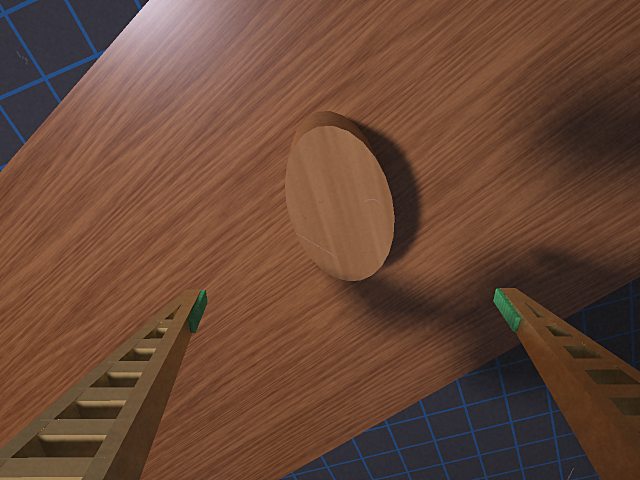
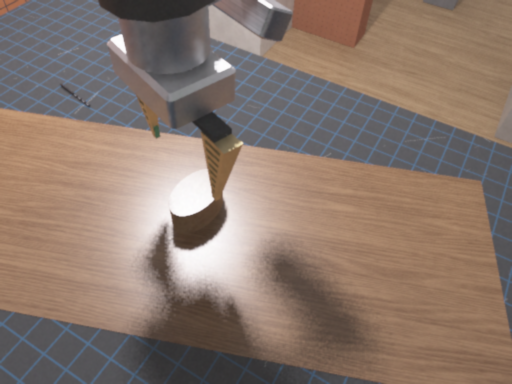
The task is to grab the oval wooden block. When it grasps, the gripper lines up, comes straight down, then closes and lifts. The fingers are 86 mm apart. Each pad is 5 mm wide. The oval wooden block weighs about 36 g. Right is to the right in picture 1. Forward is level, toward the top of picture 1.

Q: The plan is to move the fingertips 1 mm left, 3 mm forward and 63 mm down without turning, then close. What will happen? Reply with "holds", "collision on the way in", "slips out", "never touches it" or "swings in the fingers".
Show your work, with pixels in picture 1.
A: Open fingertips: [238, 206] and [438, 205]
Their height above the table: 11 mm
Way in: clear.
The fingers overlap it by 19 mm from their tips.
Width at the pads: 39 mm
Once gripped, the pads press on it about 5° from head-on.
Weight: about 36 g
Center of mass: [339, 196], 6 mm horizontally from the middle of where it's gripped
The pads can hold that.
Answer: holds

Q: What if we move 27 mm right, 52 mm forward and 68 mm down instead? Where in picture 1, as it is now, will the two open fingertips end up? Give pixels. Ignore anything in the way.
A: [300, 83] and [521, 82]
